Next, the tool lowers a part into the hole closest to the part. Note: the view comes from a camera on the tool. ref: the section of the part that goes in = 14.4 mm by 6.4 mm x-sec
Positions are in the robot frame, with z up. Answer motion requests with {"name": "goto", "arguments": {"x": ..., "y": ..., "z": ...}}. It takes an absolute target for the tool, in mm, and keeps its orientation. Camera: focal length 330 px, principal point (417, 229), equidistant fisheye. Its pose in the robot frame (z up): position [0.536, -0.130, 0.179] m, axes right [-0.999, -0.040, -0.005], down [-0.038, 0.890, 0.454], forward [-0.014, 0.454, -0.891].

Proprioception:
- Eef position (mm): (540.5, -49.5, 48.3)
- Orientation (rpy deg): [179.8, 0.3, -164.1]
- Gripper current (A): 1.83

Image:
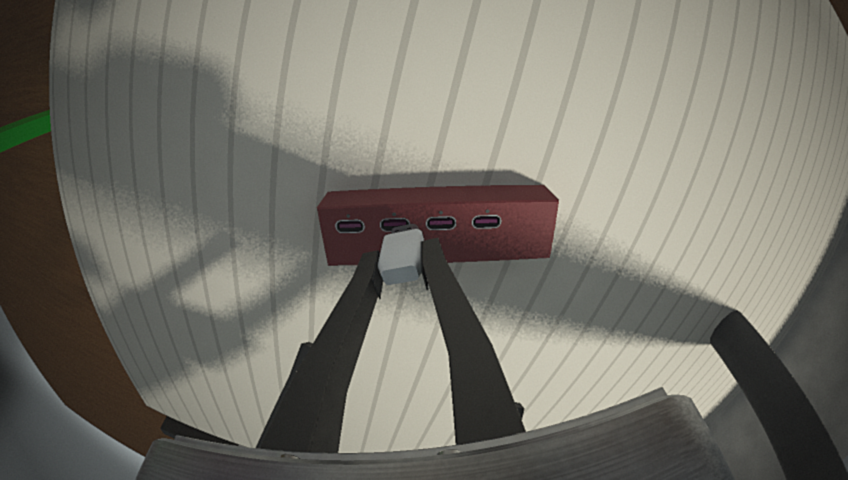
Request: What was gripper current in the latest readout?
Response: 1.83 A
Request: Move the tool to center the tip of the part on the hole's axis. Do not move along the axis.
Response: {"name": "goto", "arguments": {"x": 545.9, "y": -52.5, "z": 48.3}}
